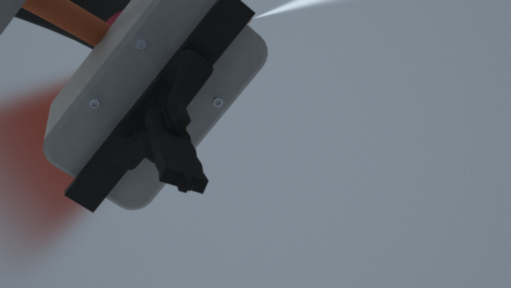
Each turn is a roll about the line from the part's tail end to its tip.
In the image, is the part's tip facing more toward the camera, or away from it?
Toward
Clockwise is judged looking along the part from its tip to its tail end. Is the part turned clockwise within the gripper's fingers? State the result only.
No
